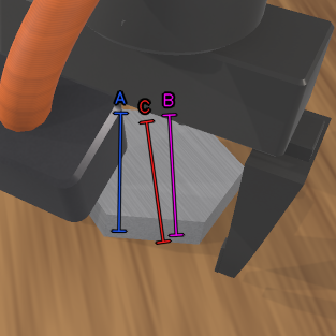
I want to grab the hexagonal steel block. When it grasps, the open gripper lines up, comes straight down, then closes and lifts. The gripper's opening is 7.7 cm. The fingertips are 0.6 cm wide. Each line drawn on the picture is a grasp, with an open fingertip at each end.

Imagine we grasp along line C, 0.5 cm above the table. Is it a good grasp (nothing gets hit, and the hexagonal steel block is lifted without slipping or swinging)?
Yes
